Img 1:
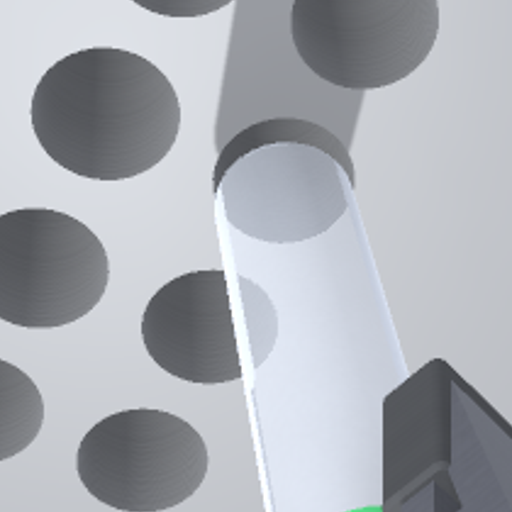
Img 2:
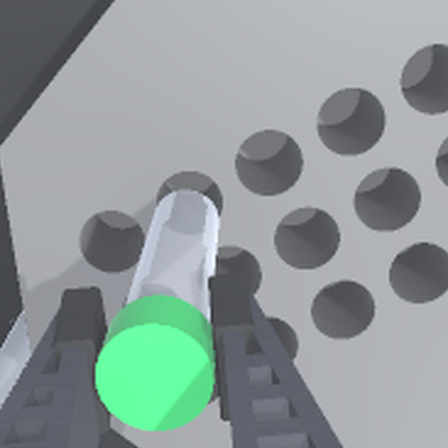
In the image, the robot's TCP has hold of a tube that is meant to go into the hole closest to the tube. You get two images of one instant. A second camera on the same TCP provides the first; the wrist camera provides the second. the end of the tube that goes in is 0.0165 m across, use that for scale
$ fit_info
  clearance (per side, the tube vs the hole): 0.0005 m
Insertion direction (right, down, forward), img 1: [-0.13, -0.58, 0.80]
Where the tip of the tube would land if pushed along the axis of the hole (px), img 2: (186, 210)
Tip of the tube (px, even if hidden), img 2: (186, 220)
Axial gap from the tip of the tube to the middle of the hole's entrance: 8.4 mm
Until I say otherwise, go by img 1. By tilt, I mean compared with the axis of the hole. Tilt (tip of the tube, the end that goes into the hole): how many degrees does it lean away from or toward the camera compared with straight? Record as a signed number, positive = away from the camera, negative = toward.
2°
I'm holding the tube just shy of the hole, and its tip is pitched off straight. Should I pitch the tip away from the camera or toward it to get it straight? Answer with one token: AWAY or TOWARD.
TOWARD
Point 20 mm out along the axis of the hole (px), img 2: (189, 226)
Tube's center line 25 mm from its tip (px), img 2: (179, 253)
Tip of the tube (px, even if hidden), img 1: (283, 202)
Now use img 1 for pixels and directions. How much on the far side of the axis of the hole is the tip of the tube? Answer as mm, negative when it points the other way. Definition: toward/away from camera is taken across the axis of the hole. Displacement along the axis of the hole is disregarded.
-2.1
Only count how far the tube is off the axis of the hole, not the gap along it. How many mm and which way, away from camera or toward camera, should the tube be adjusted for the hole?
2.1 mm away from the camera.
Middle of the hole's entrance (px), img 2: (189, 203)
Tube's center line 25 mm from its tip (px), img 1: (308, 308)
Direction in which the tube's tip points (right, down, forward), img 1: [-0.17, -0.55, 0.82]
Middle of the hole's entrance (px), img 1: (284, 181)
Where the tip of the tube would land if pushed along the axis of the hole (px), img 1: (279, 167)
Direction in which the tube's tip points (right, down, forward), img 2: [0.06, -0.35, 0.94]
